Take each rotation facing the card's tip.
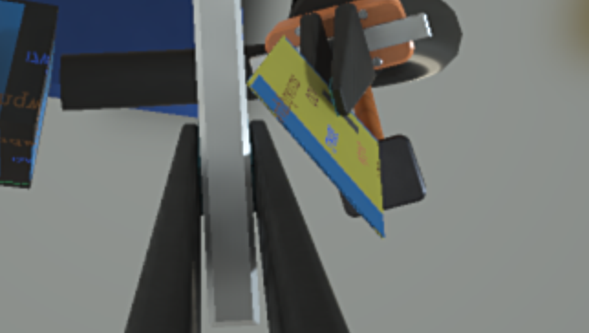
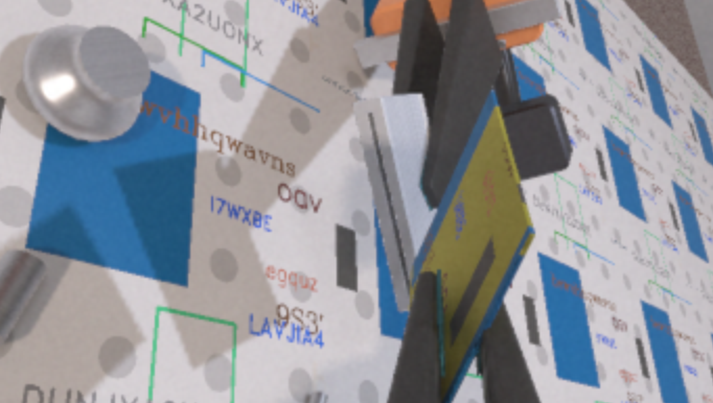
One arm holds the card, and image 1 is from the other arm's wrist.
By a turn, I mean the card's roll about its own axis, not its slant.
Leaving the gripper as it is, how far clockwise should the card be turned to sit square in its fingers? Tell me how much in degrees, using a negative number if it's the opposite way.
26
